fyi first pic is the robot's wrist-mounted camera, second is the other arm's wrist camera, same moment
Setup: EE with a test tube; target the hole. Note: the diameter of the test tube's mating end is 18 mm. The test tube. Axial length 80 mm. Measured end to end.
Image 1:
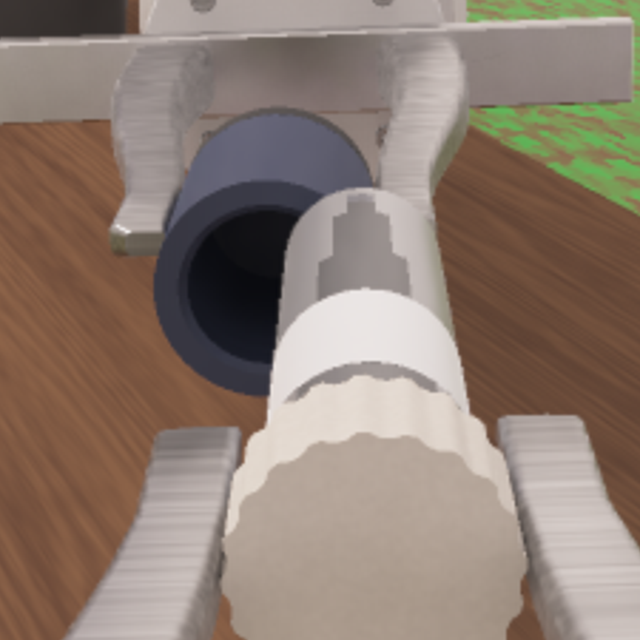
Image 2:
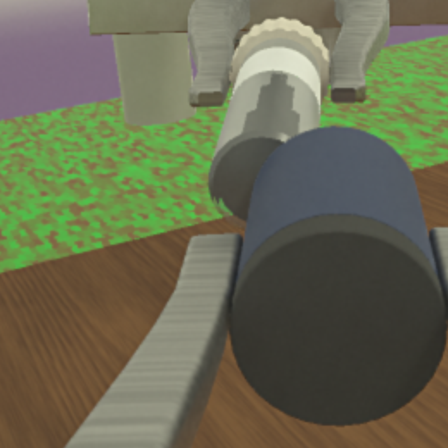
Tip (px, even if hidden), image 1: [362, 260]
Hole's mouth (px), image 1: [267, 290]
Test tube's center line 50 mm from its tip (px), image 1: [368, 421]
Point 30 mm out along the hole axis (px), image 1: [254, 380]
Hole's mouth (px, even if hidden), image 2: [334, 206]
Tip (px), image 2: [263, 185]
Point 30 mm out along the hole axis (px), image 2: [333, 147]
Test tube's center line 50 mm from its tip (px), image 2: [276, 100]
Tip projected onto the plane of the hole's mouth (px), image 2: [263, 187]
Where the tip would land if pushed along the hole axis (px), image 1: [362, 258]

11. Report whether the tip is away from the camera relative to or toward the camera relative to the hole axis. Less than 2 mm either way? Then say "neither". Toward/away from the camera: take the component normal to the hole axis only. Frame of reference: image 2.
Toward

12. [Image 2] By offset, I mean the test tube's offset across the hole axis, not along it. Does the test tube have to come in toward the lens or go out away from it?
out

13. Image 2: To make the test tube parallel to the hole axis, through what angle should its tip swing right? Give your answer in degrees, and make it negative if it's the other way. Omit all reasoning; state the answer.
0

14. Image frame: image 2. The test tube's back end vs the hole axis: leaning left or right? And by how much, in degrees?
0 deg

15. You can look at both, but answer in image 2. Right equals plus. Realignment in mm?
11.6 mm
